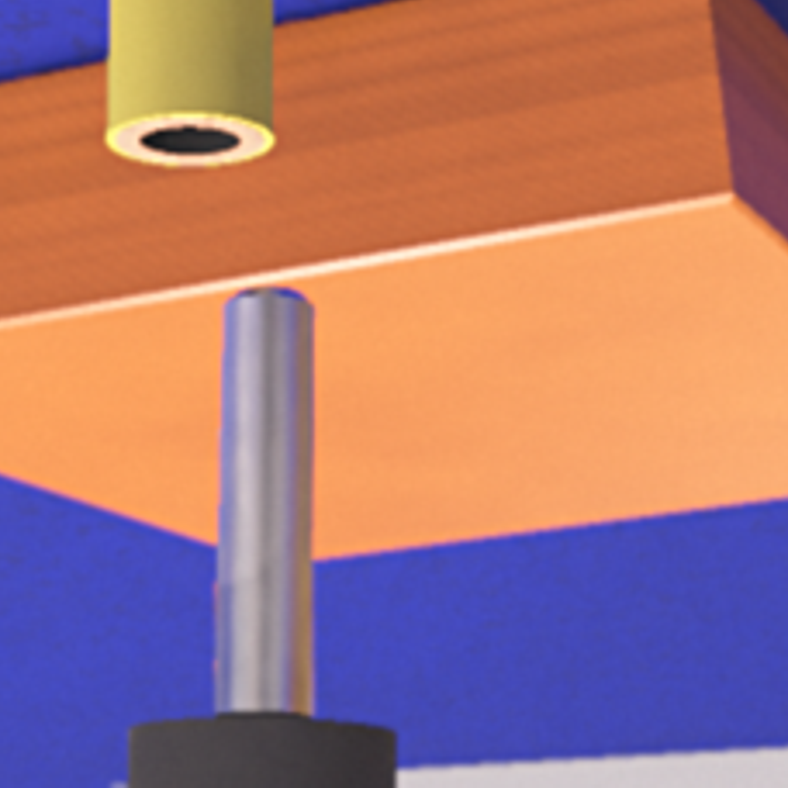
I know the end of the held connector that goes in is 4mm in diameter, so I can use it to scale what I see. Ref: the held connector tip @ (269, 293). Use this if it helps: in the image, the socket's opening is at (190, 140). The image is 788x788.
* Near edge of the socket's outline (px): (189, 124)
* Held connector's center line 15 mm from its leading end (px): (263, 654)
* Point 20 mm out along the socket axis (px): (184, 602)
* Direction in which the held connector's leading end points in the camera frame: [0.01, -0.91, 0.42]
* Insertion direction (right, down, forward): [0.00, -0.90, 0.43]
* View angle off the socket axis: 72°
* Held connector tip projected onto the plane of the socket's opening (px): (269, 133)

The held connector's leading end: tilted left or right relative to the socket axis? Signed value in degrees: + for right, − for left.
1

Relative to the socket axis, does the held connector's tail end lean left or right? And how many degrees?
Left, 1°
